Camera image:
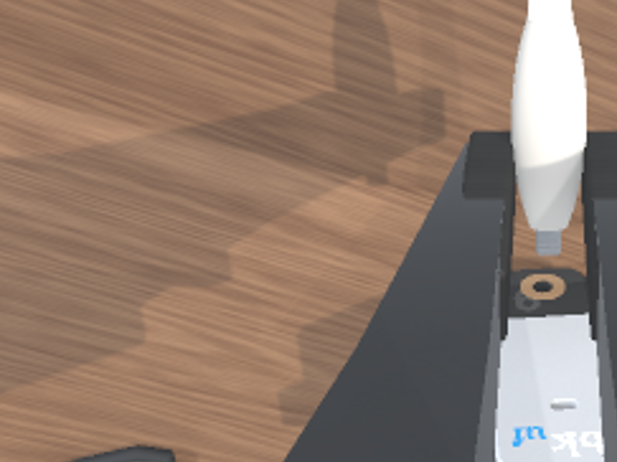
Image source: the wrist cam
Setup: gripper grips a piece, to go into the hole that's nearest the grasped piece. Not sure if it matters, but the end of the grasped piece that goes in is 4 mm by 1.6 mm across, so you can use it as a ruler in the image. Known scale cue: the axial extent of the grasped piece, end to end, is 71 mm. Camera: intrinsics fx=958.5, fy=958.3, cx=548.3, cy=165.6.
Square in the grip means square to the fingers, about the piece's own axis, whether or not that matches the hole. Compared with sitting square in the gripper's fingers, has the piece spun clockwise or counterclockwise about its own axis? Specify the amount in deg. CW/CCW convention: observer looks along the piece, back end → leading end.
Can't tell exactly from this view: probably between 29 degrees clockwise and 9 degrees counterclockwise. A closer look or another angle would help.
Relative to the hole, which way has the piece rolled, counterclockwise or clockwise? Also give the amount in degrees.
Hard to tell from this view: somewhere between 16 degrees clockwise and 21 degrees counterclockwise. I'd look again from closer, or from another side.
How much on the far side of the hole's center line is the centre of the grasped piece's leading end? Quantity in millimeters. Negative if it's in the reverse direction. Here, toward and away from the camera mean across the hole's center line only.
2
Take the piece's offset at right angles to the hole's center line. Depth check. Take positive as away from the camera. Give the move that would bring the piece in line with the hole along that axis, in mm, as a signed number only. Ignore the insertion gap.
-2
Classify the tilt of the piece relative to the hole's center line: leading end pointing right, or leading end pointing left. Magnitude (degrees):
0 degrees
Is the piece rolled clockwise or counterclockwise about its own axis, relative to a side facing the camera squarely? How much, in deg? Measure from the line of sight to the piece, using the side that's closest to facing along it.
Can't tell exactly from this view: somewhere between 13 degrees clockwise and 24 degrees counterclockwise. A closer look or another angle would help.
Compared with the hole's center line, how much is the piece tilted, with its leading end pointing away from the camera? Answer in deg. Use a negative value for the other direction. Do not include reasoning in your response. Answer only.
2
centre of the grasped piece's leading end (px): (548, 252)
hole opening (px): (563, 404)
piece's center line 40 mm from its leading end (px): (549, 17)
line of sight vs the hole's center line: 48 degrees
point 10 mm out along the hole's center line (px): (564, 358)
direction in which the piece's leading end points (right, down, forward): [0.00, 0.87, 0.50]
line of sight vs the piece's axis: 55 degrees
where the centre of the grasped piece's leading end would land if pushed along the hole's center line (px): (548, 395)
